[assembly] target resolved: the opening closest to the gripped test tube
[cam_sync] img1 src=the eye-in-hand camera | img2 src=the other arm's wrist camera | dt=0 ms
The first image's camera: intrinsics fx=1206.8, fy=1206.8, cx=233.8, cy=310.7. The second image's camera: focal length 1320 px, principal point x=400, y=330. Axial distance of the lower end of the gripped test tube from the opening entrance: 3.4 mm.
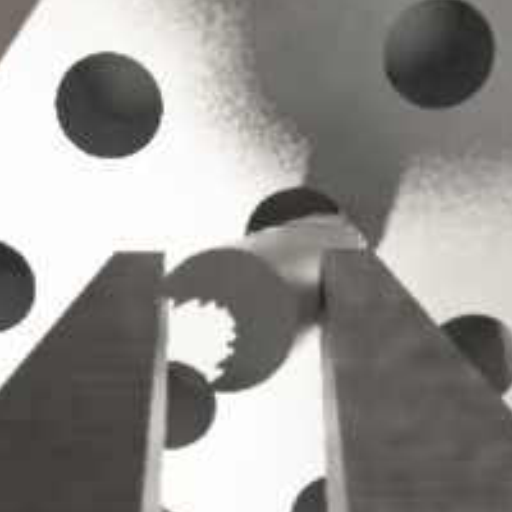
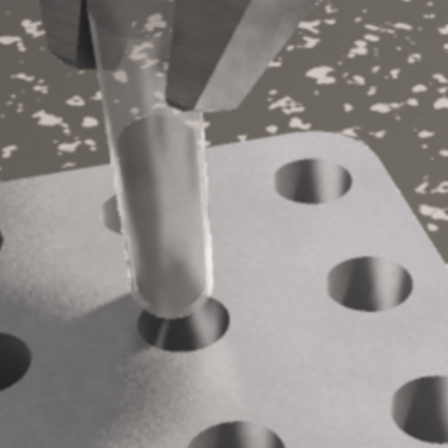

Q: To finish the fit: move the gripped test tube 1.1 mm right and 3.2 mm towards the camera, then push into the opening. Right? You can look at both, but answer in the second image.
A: No. Tilt the gripped test tube's rear end 17° away from the camera, pivoting on its tip. Then make that move, and slide it straight in.
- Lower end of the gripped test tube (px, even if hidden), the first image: x=324, y=260
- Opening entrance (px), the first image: x=296, y=238
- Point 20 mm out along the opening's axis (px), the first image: x=305, y=295
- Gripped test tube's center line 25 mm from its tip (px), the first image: x=286, y=282
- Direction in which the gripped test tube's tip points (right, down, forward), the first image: [0.21, -0.13, 0.97]
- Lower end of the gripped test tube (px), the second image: x=172, y=287
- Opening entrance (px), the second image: x=183, y=321
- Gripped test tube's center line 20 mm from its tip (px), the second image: x=162, y=195
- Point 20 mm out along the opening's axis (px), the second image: x=172, y=199
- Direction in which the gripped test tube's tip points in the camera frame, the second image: [-0.09, 0.53, 0.85]
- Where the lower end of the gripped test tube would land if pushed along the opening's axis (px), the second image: x=174, y=307
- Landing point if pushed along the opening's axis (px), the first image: x=322, y=251
